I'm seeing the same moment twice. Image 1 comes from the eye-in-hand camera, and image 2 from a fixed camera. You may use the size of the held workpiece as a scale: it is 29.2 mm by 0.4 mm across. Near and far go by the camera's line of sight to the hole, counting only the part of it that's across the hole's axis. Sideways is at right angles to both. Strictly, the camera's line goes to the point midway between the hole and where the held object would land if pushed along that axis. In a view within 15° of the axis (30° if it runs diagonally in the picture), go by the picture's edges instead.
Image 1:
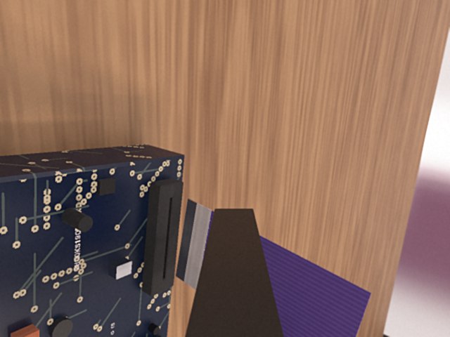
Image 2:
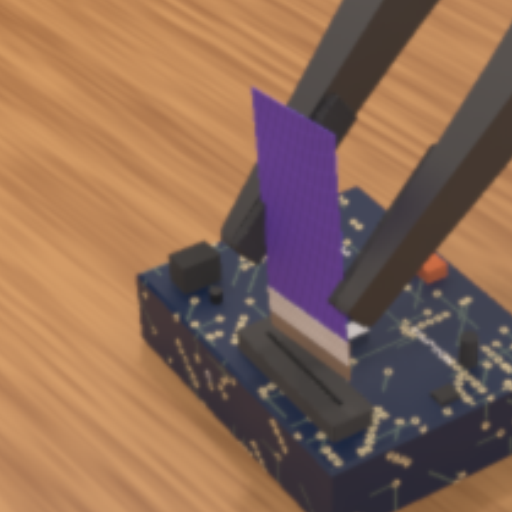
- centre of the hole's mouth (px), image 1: [168, 239]
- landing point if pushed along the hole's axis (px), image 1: [168, 232]
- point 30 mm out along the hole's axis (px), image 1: [240, 272]

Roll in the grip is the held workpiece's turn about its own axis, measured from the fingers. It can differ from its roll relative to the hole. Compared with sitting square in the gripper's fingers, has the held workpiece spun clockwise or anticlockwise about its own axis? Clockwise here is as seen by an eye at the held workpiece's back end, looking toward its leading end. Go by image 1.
clockwise

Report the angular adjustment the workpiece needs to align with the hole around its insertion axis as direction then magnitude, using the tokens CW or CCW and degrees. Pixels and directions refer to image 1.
CW 2.6

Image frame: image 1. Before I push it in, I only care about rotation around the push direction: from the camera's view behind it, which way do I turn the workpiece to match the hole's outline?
Clockwise
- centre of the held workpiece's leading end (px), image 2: [310, 351]
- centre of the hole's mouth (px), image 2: [303, 367]
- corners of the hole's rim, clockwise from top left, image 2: [265, 333], [269, 331], [343, 402], [338, 404]

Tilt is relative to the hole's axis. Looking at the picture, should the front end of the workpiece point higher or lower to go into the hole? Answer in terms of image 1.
lower

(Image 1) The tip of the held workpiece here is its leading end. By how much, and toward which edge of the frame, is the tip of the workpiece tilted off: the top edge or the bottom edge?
5.8° toward the top edge
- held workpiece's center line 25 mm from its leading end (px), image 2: [302, 255]
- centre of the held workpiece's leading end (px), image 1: [181, 238]
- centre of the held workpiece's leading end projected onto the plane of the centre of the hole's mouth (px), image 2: [310, 373]
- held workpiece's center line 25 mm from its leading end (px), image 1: [242, 274]
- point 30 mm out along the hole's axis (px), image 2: [300, 260]

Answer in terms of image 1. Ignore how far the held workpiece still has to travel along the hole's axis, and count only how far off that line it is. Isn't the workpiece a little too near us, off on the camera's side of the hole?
Yes

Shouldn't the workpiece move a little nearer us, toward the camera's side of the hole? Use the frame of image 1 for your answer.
No

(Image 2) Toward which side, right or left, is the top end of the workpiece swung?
left

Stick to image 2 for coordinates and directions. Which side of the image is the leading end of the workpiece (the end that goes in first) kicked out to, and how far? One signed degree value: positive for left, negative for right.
-2.2°
